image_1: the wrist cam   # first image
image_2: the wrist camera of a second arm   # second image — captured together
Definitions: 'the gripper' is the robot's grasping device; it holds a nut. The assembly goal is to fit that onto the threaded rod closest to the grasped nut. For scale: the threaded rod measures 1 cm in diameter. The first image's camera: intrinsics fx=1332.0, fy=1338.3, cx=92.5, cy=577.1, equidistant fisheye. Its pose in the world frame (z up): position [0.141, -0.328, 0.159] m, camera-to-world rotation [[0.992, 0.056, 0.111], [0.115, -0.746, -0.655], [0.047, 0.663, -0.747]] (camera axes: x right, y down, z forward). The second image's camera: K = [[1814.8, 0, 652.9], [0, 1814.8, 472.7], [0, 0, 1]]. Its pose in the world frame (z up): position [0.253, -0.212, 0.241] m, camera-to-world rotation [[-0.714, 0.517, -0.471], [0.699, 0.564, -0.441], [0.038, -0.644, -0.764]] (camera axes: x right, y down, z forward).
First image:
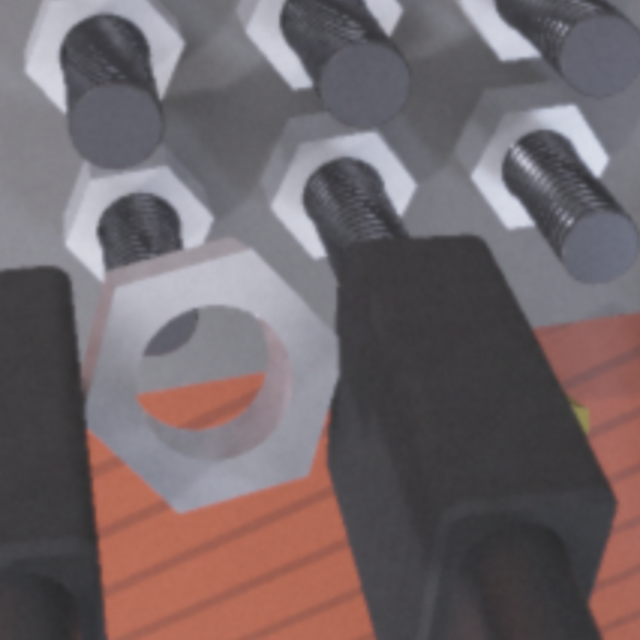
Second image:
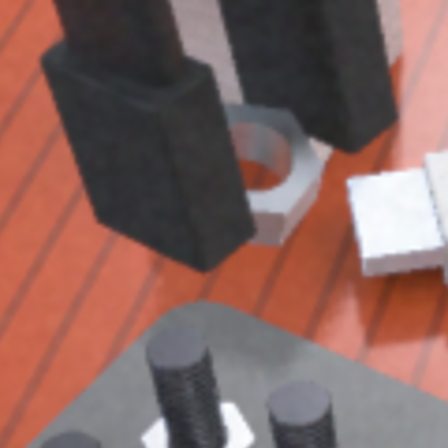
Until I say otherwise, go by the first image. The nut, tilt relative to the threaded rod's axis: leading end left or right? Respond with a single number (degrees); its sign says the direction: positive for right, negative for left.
-5

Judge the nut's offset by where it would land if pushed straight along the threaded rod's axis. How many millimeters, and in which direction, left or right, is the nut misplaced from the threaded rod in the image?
3.0 mm, right

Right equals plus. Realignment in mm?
-3.0 mm

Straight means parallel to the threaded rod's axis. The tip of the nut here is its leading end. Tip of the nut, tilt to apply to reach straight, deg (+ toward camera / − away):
21°

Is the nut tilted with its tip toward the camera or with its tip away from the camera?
It's tilted 21° with its tip away from the camera.
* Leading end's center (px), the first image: [196, 359]
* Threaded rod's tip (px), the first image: [116, 127]
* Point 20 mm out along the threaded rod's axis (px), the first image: [130, 213]
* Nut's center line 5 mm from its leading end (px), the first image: [207, 373]
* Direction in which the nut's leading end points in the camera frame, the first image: [-0.07, -0.35, 0.93]
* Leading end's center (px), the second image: [245, 192]
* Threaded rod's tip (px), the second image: [299, 401]
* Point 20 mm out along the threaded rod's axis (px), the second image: [283, 308]
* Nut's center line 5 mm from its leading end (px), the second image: [249, 172]
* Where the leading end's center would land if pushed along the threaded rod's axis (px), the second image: [284, 413]
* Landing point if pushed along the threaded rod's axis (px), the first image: [147, 126]
